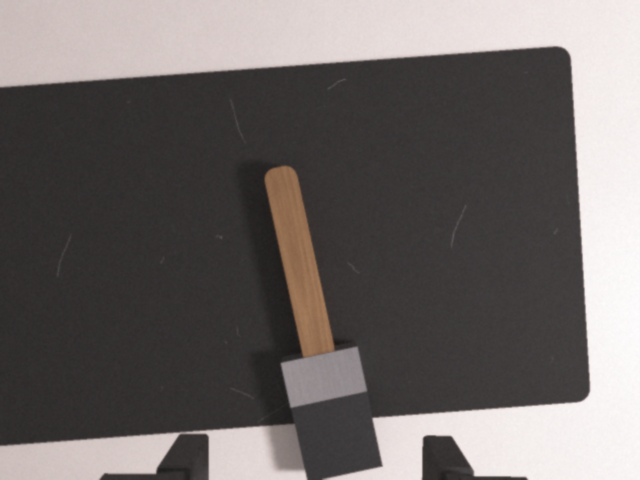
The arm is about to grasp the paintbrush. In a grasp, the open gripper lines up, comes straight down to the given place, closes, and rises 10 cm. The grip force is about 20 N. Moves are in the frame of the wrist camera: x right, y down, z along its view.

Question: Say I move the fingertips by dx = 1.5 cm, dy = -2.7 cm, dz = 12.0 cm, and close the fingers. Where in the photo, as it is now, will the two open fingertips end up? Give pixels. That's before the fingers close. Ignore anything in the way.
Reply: [284, 317] and [403, 318]

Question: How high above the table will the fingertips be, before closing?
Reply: 1.8 cm

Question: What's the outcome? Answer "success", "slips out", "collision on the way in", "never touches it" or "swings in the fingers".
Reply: never touches it

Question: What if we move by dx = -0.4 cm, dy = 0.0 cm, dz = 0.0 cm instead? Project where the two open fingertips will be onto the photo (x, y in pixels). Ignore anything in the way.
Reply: [195, 462] and [407, 464]

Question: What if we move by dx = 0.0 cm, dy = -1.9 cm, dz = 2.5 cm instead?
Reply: [223, 378] and [406, 380]
